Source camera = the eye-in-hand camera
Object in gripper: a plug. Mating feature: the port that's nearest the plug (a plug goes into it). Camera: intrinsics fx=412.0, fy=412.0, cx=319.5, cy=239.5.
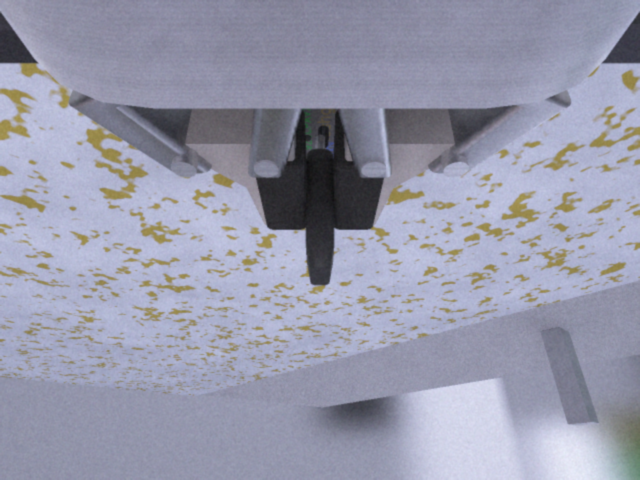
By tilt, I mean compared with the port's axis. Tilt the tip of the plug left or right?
Left
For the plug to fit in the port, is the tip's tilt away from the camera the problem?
No
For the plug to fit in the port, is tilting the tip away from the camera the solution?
Yes
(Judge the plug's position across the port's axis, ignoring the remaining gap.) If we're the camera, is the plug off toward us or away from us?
toward us
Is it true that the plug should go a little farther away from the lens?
Yes
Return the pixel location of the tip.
(320, 144)
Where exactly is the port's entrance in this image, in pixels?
(323, 137)
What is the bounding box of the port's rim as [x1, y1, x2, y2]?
[318, 125, 328, 148]
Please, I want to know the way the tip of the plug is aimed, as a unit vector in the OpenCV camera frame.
[0.00, -0.89, 0.47]
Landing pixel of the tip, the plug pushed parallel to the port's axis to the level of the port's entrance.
(319, 135)
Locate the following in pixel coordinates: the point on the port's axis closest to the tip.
(323, 146)
